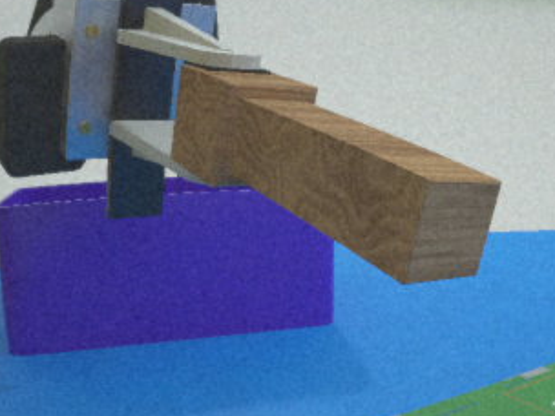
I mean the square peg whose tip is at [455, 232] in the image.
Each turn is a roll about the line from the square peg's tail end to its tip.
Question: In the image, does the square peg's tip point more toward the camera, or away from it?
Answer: Toward
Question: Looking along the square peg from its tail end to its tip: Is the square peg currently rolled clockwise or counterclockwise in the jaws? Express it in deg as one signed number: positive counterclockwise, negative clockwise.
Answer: 1
